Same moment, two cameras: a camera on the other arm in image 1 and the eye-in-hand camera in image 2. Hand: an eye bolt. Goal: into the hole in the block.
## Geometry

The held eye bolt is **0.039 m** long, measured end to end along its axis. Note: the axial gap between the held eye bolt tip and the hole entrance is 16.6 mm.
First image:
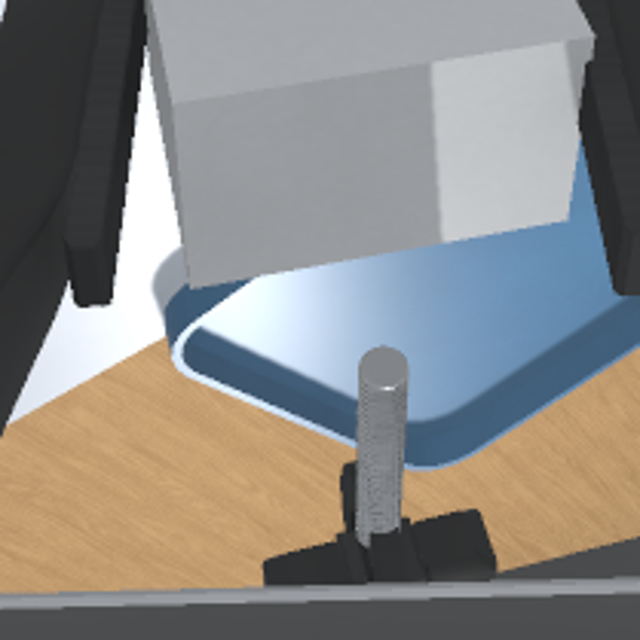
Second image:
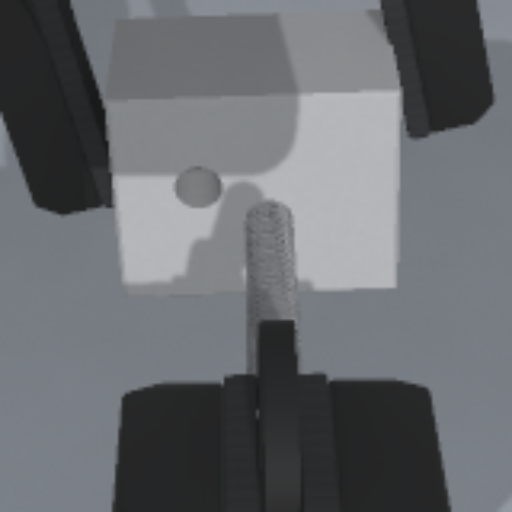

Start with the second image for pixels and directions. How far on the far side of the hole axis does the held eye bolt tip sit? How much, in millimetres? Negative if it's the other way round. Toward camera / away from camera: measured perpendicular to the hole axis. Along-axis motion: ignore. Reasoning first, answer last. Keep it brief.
The second image: leading end at (269, 219), hole at (198, 187)
The first image: leading end at (383, 366), hole at (281, 174)
Let g be the gap along the axis, d the offset away from the second image's camera, and s the offset to the right in the second image
s ≈ 6.1 mm
In the second image it looks 2.3 mm out along the axis: 0.5 g + 0.86 d - 0.04 s = 2.3
In the first image it looks 15.0 mm out along the axis: 0.67 g - 0.73 d - 0.16 s = 15.0
Solving: g = 16.6 mm, d = -6.7 mm
Answer: -6.7

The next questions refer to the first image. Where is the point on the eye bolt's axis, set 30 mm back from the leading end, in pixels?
(376, 564)

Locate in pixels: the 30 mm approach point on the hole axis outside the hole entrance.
(289, 411)

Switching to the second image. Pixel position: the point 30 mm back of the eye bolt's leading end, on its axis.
(277, 457)

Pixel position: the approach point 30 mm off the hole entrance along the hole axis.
(191, 384)

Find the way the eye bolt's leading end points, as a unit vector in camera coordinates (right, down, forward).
[-0.02, -0.57, 0.82]

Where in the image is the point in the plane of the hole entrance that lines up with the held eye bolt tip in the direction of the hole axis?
(265, 123)

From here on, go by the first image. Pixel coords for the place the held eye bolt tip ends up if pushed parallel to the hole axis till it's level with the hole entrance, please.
(388, 226)

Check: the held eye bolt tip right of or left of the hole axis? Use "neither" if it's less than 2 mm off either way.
Right

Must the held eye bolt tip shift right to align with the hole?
No
